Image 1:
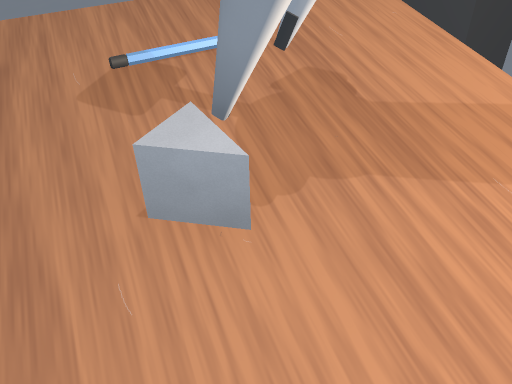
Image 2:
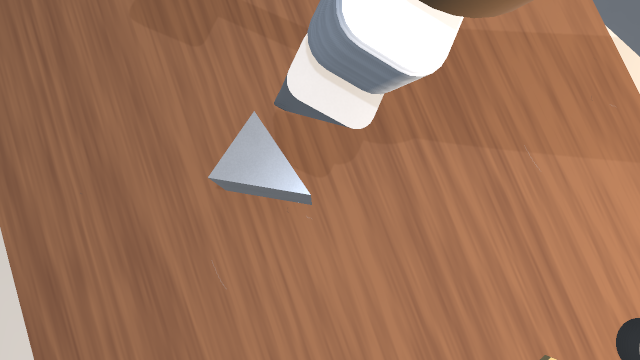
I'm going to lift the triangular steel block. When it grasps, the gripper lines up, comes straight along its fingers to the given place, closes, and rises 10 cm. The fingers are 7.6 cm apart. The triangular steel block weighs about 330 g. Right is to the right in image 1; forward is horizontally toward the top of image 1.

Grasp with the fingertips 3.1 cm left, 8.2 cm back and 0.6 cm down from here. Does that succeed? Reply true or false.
true
